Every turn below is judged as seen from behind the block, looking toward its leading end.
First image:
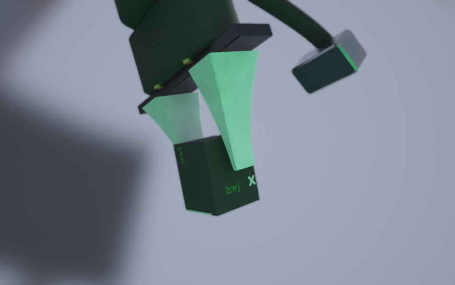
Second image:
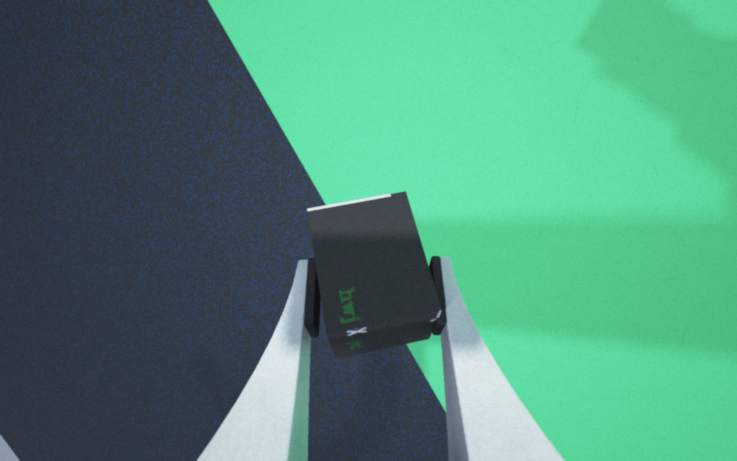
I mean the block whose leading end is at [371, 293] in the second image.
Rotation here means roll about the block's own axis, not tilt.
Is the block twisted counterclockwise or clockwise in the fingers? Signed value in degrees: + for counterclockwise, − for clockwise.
11

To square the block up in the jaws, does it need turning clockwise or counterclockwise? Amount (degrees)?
11° clockwise
